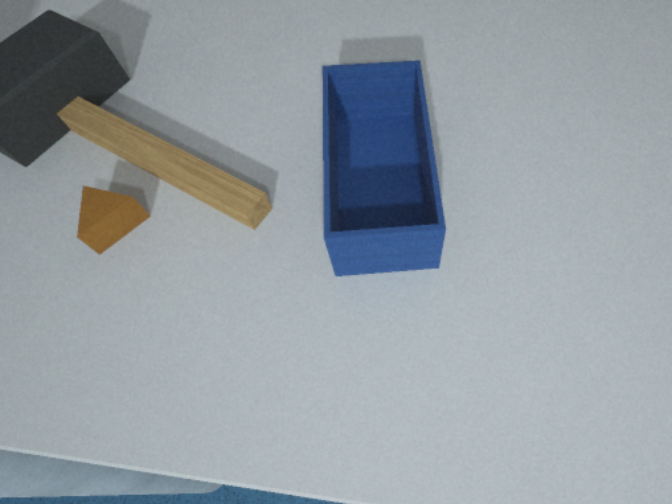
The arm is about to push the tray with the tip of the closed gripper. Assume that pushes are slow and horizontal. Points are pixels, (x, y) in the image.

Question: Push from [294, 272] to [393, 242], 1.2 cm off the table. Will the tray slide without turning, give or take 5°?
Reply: No
